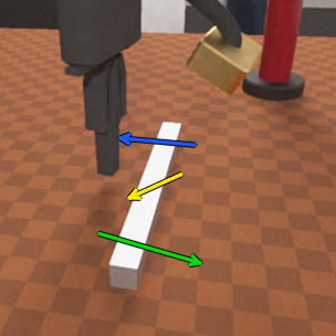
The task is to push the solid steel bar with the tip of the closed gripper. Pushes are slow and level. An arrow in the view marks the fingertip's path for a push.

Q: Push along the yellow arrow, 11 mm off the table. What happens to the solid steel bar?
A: It slides along with almost no turn.
